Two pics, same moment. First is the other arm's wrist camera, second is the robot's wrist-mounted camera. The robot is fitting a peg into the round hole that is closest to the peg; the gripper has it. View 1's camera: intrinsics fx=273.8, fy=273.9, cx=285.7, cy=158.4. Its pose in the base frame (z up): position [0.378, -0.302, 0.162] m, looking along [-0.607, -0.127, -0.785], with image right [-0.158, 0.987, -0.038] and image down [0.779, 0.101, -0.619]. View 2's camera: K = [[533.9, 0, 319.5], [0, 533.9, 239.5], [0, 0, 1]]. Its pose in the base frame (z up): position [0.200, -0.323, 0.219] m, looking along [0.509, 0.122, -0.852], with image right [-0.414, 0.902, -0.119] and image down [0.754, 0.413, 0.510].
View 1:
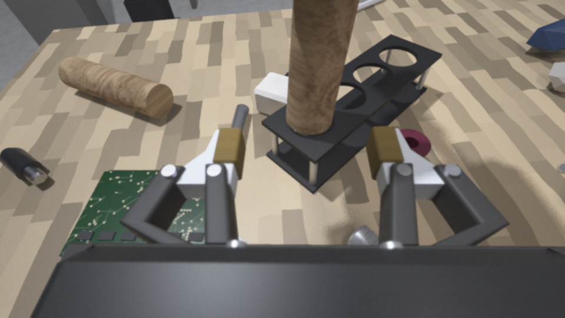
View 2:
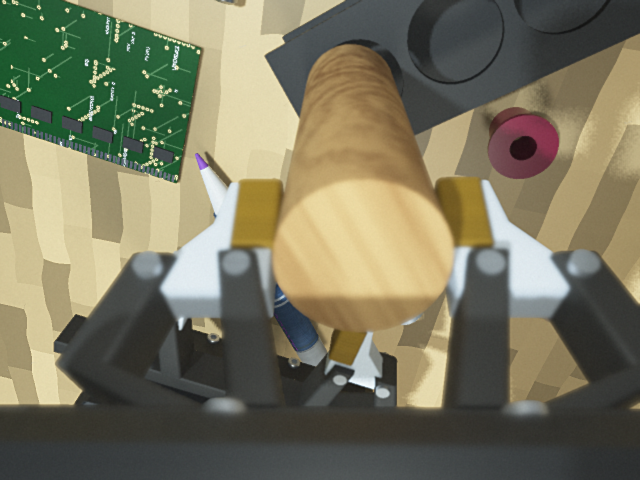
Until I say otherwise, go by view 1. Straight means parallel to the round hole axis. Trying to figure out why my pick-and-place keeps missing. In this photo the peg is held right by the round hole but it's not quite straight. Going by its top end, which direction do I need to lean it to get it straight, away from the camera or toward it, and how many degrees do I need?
Toward the camera, 2°
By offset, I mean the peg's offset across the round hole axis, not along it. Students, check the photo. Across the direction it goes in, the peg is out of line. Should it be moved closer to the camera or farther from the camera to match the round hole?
Farther
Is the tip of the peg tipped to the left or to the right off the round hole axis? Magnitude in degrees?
left, 5°
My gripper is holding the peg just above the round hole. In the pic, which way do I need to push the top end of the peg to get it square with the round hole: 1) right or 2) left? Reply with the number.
2
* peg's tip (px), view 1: (308, 118)
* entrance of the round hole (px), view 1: (312, 119)
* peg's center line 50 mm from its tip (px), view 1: (319, 43)
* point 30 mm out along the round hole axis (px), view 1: (314, 81)
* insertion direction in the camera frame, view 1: [0.04, 0.62, 0.78]
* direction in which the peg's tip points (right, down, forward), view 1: [-0.05, 0.64, 0.76]
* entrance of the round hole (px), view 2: (358, 85)
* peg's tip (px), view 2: (350, 90)
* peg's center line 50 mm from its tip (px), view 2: (353, 141)
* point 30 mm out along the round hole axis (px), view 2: (352, 112)
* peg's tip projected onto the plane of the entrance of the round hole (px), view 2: (350, 87)
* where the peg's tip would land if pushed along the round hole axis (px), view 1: (308, 121)
